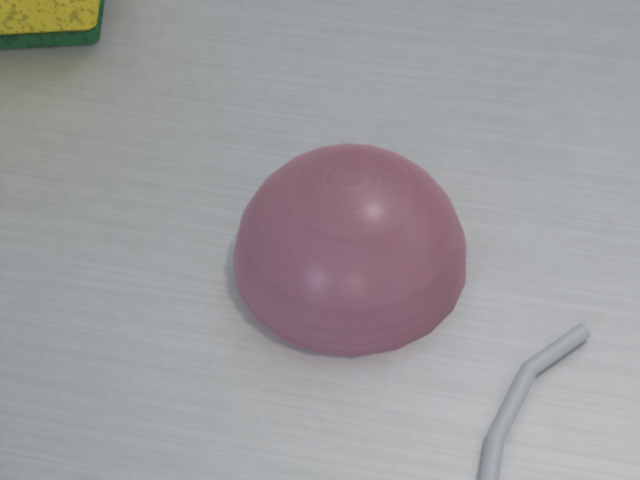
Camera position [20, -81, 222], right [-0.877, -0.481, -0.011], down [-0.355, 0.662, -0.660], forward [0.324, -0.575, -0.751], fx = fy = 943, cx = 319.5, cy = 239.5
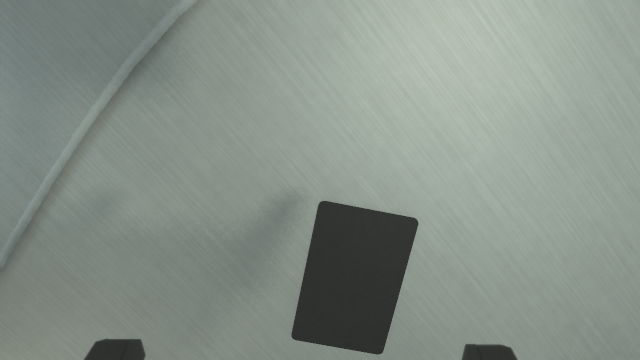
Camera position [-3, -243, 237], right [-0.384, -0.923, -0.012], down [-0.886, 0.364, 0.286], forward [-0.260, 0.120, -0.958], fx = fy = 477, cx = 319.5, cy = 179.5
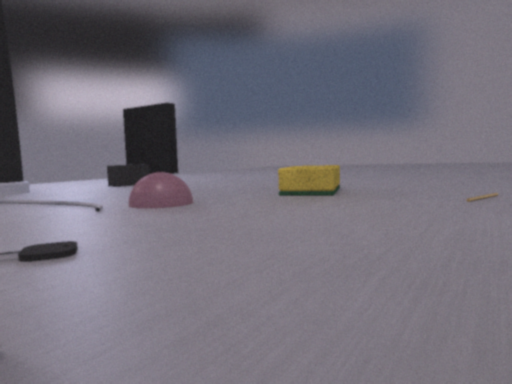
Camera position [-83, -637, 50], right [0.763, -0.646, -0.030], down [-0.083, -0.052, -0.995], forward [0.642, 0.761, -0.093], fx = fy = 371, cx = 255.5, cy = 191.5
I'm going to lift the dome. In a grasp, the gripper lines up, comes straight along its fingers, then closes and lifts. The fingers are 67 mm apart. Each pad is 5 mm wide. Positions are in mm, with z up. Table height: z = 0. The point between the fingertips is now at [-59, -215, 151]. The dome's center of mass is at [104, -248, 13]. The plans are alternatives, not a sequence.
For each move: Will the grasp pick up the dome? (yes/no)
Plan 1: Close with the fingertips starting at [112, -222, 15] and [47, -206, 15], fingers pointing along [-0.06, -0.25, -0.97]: no
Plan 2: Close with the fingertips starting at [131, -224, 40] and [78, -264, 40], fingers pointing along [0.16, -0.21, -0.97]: no
